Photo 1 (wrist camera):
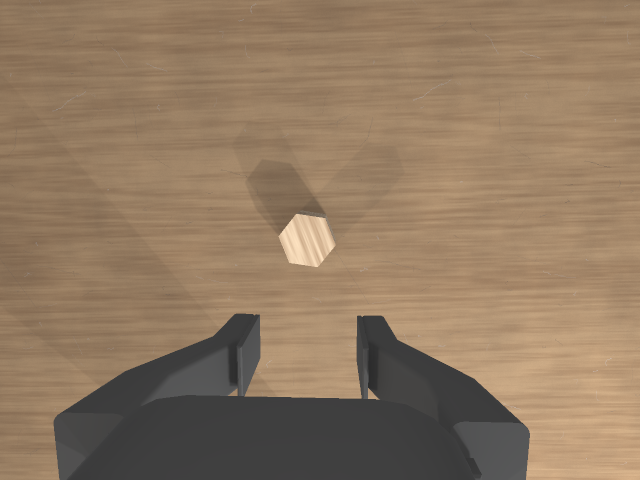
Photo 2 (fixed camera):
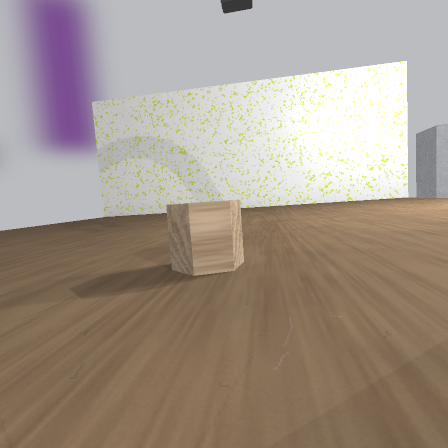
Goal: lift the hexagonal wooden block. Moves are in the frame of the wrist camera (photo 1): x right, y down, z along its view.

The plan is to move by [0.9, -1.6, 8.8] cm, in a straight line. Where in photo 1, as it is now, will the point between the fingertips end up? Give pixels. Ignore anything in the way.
[325, 279]

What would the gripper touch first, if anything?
Nothing
